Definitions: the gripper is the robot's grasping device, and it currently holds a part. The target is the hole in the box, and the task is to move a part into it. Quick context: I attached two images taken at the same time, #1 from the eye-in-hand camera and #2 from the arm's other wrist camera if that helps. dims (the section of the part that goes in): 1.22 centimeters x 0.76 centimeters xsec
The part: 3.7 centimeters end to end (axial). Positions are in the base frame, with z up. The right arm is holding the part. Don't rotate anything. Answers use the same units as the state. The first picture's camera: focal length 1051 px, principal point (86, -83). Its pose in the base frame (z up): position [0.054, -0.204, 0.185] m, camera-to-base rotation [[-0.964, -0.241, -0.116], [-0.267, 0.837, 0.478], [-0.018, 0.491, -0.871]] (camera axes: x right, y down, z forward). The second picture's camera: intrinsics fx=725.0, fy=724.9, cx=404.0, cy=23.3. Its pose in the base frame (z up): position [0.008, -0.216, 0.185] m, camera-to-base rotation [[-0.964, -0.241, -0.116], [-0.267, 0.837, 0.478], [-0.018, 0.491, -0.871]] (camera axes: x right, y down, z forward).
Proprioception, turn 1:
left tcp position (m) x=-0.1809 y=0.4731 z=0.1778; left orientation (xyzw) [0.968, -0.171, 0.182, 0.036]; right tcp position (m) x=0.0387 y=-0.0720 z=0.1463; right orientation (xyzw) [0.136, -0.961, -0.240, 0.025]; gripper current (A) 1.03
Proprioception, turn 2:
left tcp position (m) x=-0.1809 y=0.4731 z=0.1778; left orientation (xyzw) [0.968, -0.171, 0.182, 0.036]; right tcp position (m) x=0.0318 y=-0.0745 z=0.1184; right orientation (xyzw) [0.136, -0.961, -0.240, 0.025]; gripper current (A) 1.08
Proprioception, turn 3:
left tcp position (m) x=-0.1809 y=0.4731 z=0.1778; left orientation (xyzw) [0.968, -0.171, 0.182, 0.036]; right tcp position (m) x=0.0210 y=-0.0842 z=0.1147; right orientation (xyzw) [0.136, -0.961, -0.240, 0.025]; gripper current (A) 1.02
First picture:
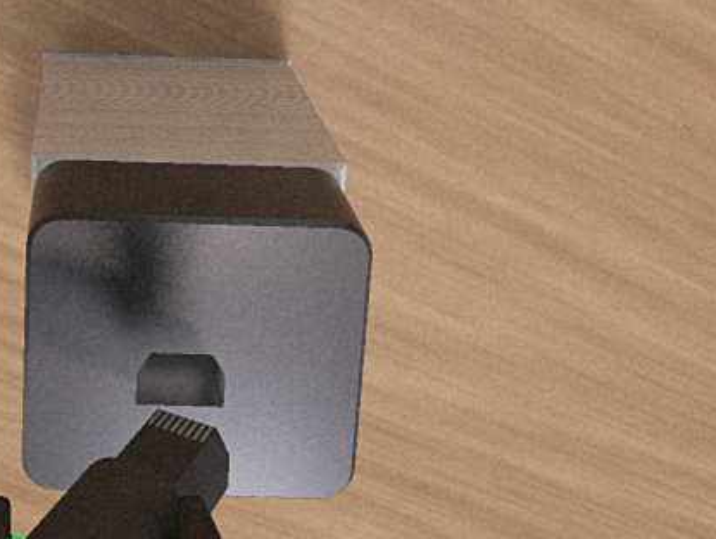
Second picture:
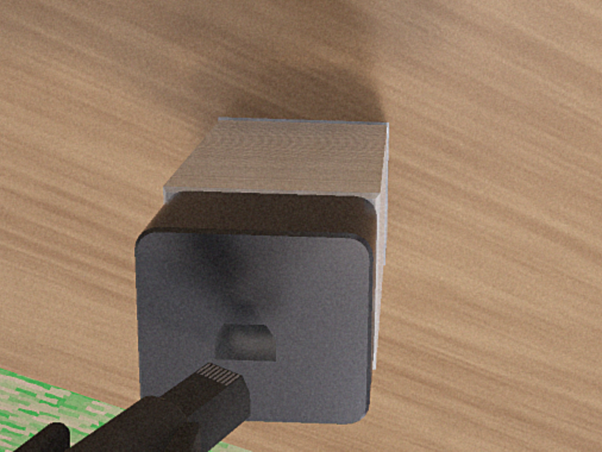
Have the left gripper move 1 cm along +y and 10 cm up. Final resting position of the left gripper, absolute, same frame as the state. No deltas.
x=-0.1809 y=0.4831 z=0.2778
